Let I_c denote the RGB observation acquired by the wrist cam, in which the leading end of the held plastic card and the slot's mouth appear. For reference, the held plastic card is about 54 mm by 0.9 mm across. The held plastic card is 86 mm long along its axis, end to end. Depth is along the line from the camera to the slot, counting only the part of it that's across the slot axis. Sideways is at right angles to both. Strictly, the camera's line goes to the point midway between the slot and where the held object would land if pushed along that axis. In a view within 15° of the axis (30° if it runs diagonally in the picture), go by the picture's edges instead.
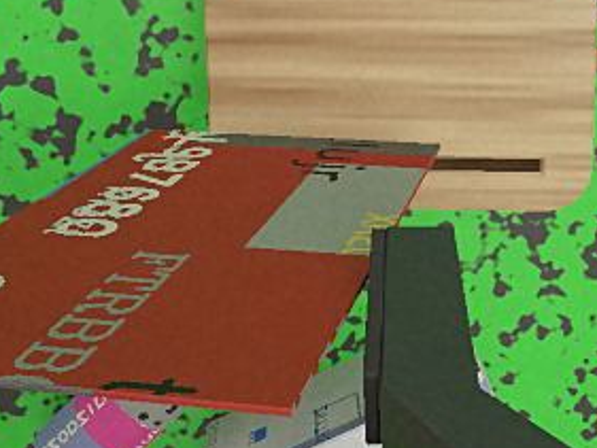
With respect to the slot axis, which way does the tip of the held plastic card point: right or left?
Right
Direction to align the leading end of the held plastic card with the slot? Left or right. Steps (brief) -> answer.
Tip at (290, 138), slot at (394, 164)
Gap along the axis ≈ 12.8 mm
Pushed straight in, it lands at (302, 121)
Its miss has a component of 101.1 px left
Scale that way ≈ 5.26 px/mm
Offset = 101.1 / 5.26 = 19.2 mm
Answer: Right
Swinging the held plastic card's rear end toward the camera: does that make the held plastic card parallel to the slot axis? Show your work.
If it were straight, the held plastic card would be seen about 18° from end-on
It's seen about 24° from end-on
Its rear end leans 24 - 18 = 6° away from the camera, so its tip points toward the camera
Answer: Yes
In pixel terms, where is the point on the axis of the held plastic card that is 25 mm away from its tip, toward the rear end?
(242, 184)
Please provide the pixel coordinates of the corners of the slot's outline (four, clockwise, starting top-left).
(250, 155), (541, 160), (541, 173), (250, 168)
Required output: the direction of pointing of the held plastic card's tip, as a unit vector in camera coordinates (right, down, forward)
[0.18, -0.25, 0.95]
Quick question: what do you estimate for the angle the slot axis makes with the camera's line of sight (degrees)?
17 degrees
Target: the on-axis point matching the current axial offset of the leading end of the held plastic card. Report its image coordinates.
(388, 184)
